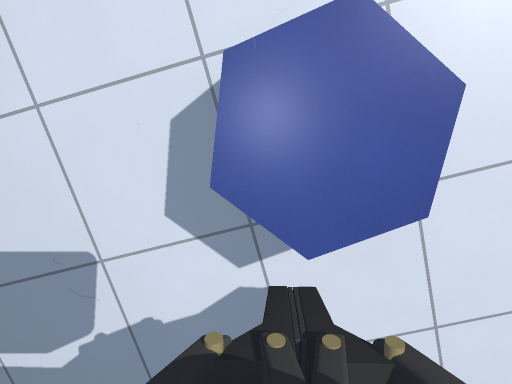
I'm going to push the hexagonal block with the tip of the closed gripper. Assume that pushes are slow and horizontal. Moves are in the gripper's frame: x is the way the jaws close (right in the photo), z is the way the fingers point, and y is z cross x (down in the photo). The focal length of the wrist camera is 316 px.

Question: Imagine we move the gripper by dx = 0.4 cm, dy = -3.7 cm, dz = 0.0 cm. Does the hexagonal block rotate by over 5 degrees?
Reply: No.

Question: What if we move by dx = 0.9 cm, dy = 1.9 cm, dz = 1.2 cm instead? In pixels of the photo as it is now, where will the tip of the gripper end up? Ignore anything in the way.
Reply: [311, 332]

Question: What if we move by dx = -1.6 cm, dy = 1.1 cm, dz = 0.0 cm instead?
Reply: [244, 333]
